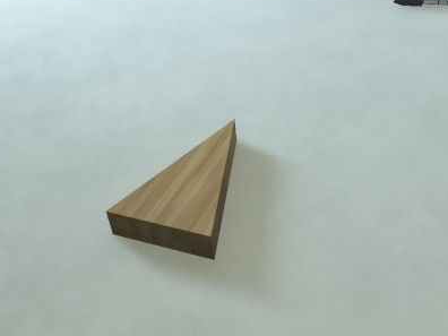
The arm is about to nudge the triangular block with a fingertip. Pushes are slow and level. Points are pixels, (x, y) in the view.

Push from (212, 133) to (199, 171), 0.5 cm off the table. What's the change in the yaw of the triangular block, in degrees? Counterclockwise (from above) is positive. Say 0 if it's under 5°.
-23
